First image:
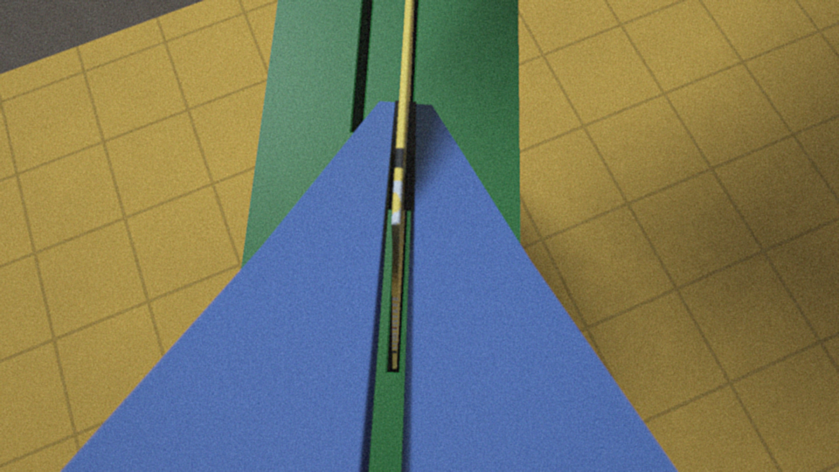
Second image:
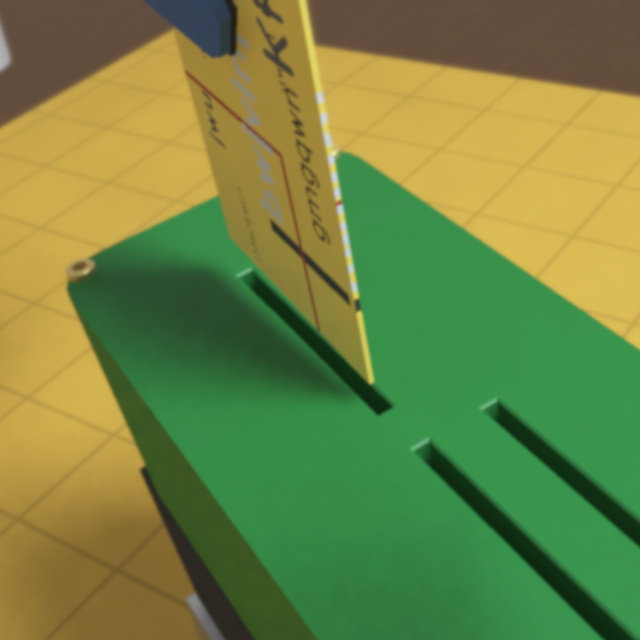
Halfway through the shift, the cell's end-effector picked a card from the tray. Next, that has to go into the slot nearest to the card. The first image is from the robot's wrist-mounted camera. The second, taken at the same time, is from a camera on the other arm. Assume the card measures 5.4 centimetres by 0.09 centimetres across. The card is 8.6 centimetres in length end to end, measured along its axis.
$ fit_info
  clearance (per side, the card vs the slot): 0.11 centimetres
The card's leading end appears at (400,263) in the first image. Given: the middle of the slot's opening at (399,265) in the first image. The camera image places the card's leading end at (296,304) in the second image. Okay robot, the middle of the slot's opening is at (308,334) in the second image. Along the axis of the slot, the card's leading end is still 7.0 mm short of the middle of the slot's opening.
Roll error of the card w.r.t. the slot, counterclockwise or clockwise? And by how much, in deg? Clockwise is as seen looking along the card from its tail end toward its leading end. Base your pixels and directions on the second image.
0 deg
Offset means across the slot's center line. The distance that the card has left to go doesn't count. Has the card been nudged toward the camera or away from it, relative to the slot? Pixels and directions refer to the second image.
Away from it
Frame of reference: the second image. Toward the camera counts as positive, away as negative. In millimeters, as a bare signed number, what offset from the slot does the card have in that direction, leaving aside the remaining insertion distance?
-1.0
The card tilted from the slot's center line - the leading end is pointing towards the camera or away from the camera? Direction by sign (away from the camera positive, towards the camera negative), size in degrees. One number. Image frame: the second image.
4
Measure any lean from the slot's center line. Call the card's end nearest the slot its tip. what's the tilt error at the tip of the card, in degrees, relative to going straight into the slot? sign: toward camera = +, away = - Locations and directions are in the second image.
-4°
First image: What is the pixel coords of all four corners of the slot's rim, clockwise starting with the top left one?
(398,169), (409,170), (399,372), (386,372)
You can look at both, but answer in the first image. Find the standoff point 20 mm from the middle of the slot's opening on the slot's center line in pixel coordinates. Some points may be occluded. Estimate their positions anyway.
(400,243)
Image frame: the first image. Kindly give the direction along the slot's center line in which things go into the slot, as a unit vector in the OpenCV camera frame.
[-0.05, 0.31, 0.95]
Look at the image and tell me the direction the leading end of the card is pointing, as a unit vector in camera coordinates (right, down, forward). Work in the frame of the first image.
[-0.04, 0.39, 0.92]
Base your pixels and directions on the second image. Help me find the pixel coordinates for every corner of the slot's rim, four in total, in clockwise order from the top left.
(237,275), (251,268), (393,405), (377,414)
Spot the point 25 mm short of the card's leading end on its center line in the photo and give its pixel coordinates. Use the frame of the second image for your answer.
(271,197)
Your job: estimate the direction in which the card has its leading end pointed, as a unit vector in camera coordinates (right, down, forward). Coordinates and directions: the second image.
[0.13, 0.72, 0.68]
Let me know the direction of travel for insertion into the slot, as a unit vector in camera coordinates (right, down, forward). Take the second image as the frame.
[0.18, 0.75, 0.63]
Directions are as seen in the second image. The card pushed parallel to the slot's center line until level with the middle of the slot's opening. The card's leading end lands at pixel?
(304,332)
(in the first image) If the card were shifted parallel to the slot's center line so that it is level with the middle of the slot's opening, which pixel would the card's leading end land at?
(399,270)
